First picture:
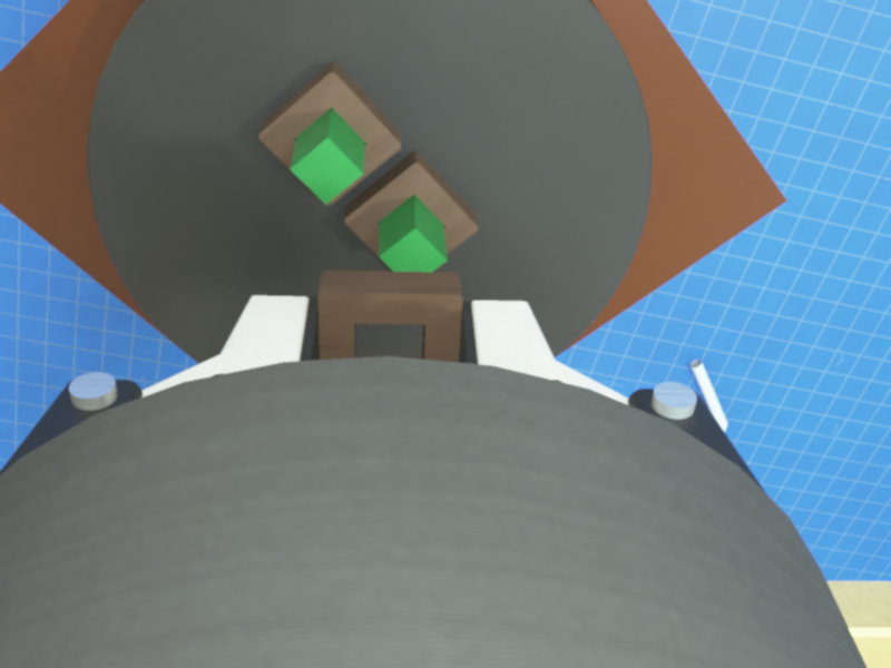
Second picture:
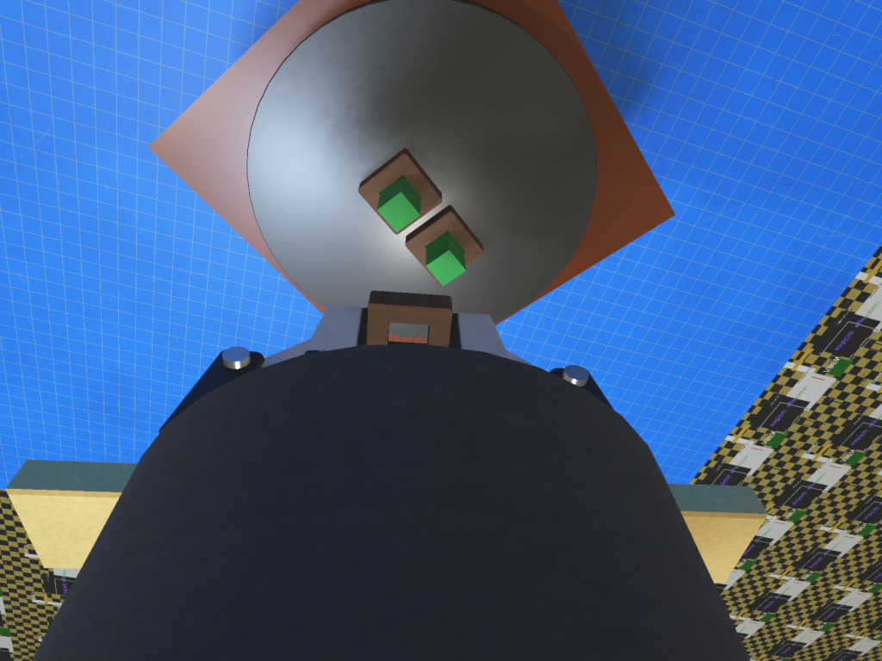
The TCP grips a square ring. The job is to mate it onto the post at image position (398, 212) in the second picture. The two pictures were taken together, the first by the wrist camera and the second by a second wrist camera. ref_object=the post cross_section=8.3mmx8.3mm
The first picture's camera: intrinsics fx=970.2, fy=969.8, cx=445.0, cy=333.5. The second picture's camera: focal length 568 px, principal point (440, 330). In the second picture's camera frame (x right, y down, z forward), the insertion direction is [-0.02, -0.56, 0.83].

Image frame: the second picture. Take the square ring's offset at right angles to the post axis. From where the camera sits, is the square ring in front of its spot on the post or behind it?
behind
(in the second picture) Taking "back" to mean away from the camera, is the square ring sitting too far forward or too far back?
too far back
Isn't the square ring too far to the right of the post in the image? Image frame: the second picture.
Yes
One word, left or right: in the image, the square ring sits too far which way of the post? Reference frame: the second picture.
right
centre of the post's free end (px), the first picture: (413, 258)
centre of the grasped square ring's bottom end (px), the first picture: (389, 328)
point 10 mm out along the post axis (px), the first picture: (414, 288)
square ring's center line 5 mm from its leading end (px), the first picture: (389, 349)
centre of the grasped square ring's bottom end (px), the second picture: (408, 326)
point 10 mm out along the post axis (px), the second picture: (397, 227)
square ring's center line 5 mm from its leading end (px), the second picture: (408, 338)
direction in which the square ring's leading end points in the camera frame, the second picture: [-0.02, -0.56, 0.83]
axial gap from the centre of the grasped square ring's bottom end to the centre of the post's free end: 39 mm
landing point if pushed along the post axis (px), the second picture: (412, 250)
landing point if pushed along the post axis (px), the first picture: (389, 199)
